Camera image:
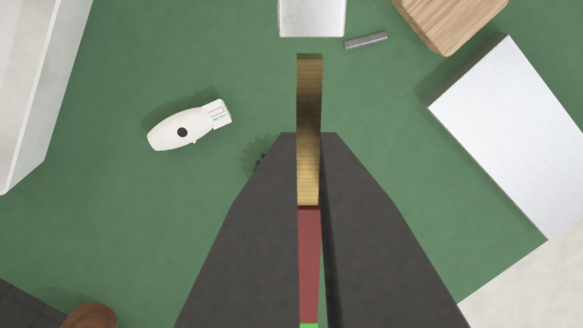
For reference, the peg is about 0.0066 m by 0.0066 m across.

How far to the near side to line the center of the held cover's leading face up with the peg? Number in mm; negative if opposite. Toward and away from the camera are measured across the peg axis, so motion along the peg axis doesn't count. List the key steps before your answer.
Leading end at (310, 27), peg at (309, 56)
Gap along the axis ≈ 7.1 mm
Pushed straight on, it lands at (309, 56)
Its miss has a component of 0.1 px to the far side
Scale that way ≈ 1.03 px/mm
Offset = 0.1 / 1.03 = 0.1 mm
Final answer: +0.1

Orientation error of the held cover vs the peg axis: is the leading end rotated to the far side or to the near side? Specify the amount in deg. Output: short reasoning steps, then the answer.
If it were straight, the held cover would be seen about 79° from end-on
It's seen about 72° from end-on
Its back end leans 79 - 72 = 7° to the near side, so its leading end points to the far side
Final answer: Far side, 7°

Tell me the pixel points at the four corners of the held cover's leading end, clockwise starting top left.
(279, 17), (338, 17), (344, 37), (278, 38)

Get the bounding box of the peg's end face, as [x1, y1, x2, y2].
[296, 53, 323, 59]

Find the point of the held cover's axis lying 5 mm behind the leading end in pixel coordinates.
(310, 5)

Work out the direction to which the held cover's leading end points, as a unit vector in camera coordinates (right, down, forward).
[0.01, 0.80, 0.60]

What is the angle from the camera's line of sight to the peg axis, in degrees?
75°
